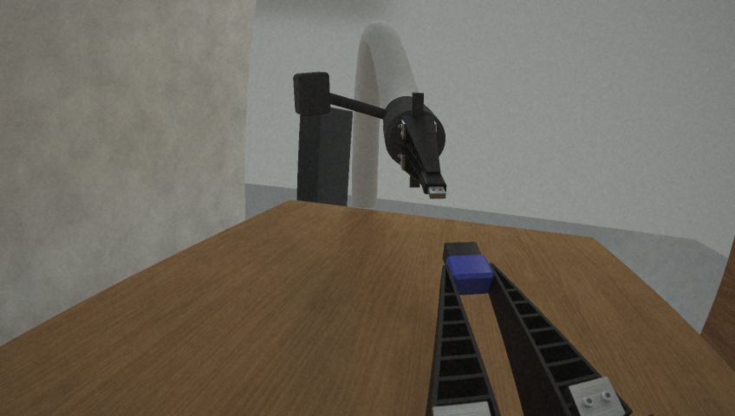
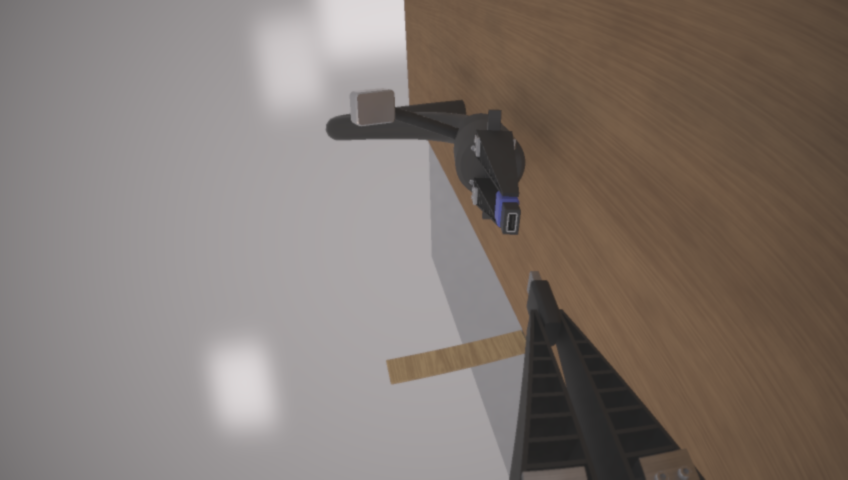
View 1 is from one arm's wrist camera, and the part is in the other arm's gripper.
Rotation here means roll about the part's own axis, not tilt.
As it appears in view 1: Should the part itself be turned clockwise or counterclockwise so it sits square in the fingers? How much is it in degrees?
0 degrees
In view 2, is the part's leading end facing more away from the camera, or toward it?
Away
